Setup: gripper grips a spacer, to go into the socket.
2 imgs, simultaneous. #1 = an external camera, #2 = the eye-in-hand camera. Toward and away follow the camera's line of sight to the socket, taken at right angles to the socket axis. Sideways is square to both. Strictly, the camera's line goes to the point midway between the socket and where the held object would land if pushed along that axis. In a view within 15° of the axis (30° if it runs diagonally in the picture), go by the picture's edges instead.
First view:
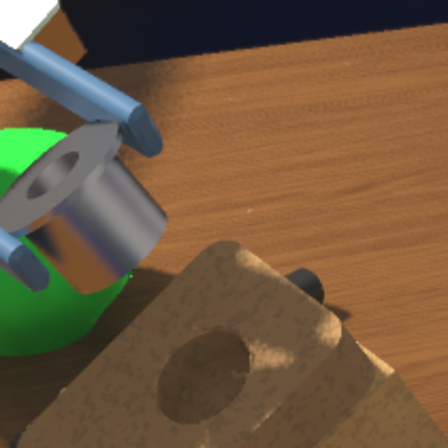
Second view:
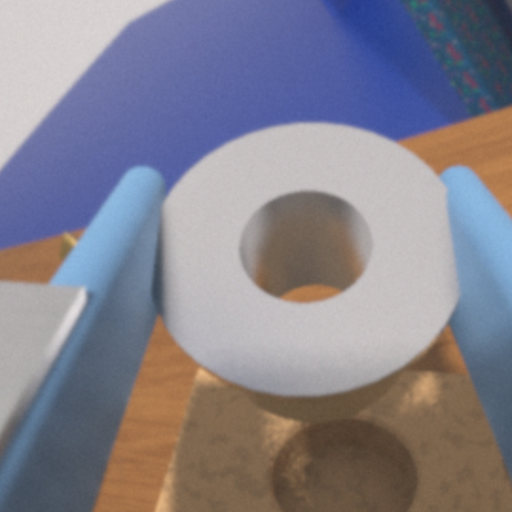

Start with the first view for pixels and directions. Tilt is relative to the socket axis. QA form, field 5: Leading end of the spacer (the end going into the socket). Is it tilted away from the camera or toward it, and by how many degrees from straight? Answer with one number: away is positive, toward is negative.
-15°
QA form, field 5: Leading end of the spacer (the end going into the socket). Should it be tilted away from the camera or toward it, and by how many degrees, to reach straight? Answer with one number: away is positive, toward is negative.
15°
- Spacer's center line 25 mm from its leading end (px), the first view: x=54, y=177
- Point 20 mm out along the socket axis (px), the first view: x=162, y=335
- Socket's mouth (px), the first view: x=200, y=374
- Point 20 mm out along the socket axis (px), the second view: x=351, y=423
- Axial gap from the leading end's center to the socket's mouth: 47.8 mm
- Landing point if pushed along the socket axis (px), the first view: x=215, y=353
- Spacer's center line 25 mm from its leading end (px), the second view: x=305, y=247
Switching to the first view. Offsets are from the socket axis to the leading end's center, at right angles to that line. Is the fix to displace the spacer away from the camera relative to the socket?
No
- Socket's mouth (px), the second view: x=345, y=475
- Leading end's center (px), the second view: x=314, y=332
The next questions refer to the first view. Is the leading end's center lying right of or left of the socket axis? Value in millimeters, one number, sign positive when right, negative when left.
+7.1
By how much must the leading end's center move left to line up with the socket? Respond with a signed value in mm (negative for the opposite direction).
+7.1
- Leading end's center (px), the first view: x=119, y=250
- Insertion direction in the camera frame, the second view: [0.00, 0.86, 0.51]
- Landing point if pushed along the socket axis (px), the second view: x=308, y=478
